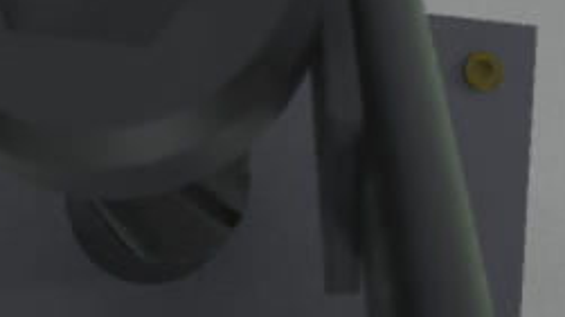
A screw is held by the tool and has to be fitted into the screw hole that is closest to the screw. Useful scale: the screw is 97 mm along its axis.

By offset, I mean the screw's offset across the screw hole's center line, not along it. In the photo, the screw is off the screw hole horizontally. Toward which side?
The right side

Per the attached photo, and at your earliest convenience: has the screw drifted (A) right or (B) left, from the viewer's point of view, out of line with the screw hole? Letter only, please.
A

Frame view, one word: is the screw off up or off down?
up
